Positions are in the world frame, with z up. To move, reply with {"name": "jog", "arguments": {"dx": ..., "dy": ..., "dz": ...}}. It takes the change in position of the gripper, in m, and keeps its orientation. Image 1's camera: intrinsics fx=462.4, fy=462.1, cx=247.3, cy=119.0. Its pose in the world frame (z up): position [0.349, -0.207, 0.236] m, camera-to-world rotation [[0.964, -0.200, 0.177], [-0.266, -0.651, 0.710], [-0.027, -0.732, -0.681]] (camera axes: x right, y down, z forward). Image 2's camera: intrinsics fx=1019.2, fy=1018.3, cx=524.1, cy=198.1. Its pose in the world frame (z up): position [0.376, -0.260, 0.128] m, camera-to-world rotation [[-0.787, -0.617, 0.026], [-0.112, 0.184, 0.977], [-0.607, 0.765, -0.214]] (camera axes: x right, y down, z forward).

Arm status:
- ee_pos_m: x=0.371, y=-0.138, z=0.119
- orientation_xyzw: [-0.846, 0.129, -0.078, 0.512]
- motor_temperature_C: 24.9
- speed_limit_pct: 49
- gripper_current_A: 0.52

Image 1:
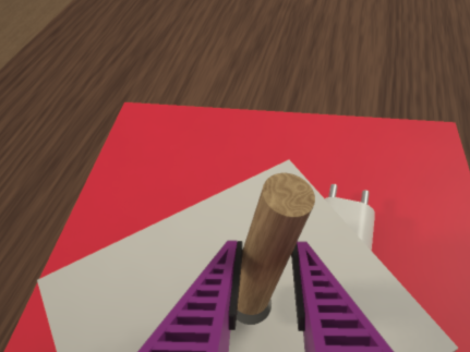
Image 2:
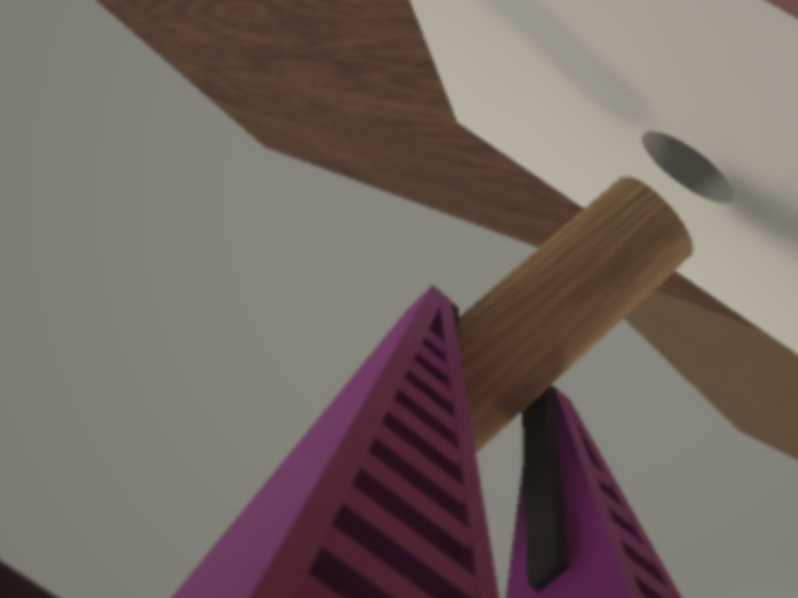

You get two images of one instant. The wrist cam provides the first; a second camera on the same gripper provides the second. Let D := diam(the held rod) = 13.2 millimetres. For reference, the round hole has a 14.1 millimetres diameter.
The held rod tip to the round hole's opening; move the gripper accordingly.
{"name": "jog", "arguments": {"dx": 0.000, "dy": 0.001, "dz": -0.008}}
